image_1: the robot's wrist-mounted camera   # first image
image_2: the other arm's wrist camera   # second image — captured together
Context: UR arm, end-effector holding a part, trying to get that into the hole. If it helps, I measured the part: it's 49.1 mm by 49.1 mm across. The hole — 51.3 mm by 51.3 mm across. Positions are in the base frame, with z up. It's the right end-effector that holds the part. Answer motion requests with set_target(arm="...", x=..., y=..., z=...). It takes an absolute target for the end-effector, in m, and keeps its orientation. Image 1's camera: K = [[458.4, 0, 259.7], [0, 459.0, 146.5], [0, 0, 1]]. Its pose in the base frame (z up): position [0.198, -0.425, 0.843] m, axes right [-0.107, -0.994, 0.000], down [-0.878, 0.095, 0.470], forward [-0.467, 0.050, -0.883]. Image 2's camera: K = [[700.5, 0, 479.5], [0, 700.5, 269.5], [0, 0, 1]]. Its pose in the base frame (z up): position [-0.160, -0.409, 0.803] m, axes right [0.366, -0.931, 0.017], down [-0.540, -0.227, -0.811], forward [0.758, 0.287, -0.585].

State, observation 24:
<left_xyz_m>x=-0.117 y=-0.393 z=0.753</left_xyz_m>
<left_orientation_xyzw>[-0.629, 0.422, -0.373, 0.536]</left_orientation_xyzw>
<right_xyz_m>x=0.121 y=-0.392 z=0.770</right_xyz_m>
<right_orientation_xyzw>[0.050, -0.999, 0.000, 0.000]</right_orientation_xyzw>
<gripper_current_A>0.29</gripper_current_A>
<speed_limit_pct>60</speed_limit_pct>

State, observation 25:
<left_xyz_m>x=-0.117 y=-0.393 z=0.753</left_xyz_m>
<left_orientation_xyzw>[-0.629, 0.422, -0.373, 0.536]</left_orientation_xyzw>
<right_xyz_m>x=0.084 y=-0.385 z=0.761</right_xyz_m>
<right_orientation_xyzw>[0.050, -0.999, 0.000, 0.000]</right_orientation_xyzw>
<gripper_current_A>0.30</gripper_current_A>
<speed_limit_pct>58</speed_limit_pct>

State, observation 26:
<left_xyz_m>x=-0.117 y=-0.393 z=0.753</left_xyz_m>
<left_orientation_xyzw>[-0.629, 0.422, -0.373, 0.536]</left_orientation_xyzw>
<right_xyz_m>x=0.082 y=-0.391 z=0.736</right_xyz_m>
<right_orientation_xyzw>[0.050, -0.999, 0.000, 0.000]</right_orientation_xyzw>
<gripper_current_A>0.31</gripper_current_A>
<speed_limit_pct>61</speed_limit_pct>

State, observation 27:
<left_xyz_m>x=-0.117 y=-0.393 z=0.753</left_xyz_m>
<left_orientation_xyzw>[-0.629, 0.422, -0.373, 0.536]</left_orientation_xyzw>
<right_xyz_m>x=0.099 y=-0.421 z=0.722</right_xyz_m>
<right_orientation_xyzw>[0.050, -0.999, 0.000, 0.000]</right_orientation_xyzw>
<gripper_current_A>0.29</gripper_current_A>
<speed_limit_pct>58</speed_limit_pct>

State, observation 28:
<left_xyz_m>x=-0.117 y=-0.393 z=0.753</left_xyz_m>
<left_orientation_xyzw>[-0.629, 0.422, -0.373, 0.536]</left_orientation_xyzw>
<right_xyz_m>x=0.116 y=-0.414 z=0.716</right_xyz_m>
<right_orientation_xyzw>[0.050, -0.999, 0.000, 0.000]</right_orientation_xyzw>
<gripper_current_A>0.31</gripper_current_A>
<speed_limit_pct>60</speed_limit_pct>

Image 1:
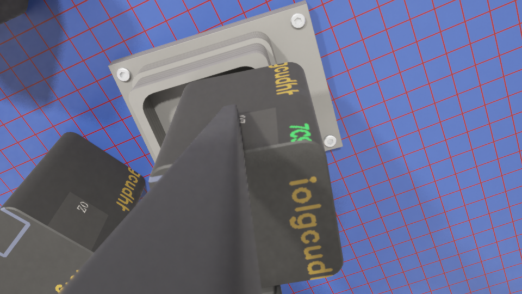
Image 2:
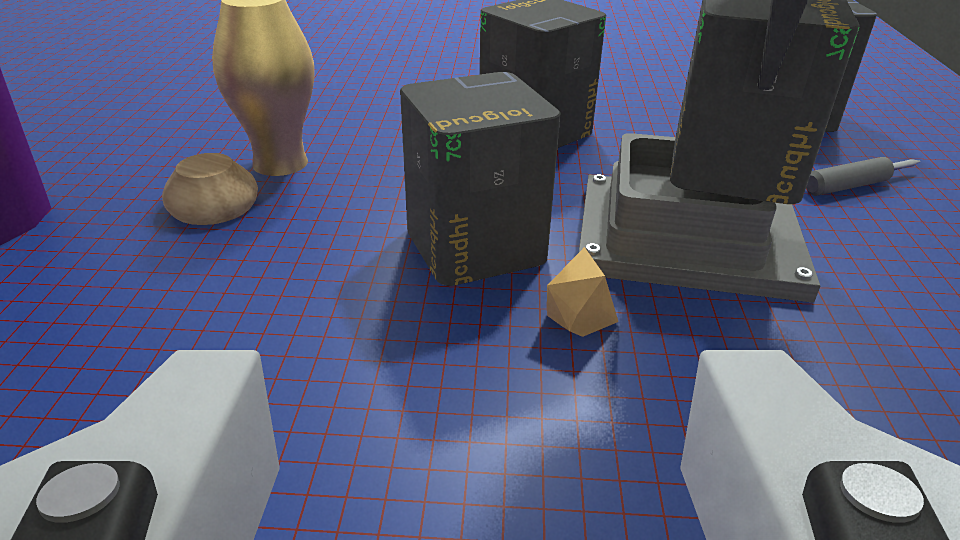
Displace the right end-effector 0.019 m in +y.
set_target(arm="right", x=0.116, y=-0.395, z=0.716)

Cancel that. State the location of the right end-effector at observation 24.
x=0.121 y=-0.392 z=0.770
